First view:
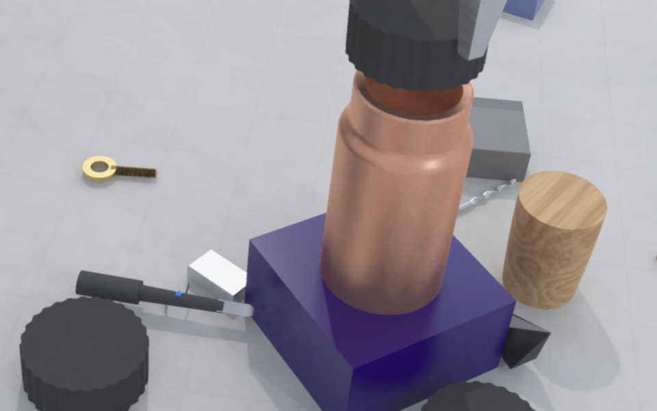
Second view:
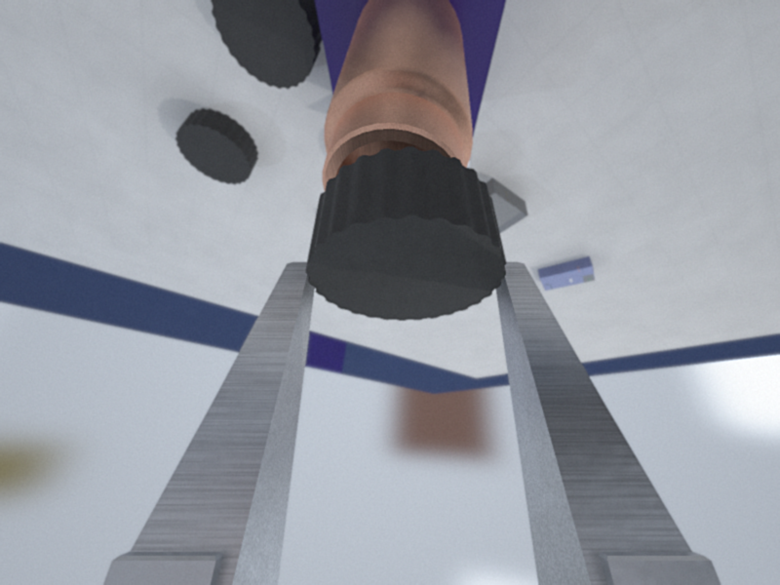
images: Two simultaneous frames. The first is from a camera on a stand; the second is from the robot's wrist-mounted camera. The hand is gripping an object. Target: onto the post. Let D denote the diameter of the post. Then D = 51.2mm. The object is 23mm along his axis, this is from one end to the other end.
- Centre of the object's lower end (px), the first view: (415, 53)
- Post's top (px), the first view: (414, 84)
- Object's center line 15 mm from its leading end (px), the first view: (419, 22)
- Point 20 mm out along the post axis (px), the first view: (421, 45)
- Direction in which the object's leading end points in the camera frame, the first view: [-0.07, 0.79, 0.61]
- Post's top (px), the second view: (393, 196)
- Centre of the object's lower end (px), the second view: (404, 225)
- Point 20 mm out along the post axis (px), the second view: (388, 239)
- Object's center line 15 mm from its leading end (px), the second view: (405, 261)
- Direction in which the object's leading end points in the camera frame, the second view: [0.00, -0.88, 0.48]
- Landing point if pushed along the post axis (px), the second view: (406, 200)
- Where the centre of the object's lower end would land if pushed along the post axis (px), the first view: (411, 77)

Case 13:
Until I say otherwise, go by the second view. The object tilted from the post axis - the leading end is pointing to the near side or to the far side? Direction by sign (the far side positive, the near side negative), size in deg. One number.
0

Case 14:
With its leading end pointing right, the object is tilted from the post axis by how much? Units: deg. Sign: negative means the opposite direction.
-4

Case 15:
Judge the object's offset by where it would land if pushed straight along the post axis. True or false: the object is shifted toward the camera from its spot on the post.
False

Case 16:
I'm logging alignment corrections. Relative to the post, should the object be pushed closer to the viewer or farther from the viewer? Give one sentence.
It should be pushed closer to the viewer.

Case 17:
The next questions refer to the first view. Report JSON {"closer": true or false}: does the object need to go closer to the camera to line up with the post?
{"closer": true}

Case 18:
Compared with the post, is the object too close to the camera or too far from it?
Too far

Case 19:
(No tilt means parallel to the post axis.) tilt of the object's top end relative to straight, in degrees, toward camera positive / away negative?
-3°
